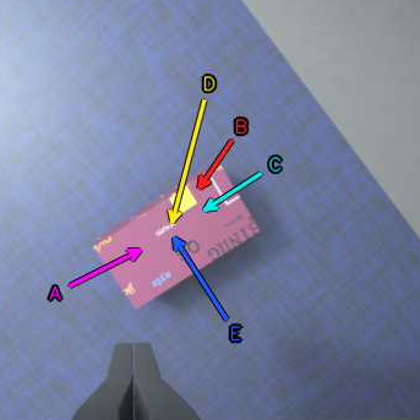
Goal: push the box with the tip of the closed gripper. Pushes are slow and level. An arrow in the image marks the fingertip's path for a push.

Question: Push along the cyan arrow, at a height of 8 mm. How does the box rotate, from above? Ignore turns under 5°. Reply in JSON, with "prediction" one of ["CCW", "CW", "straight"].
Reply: {"prediction": "straight"}
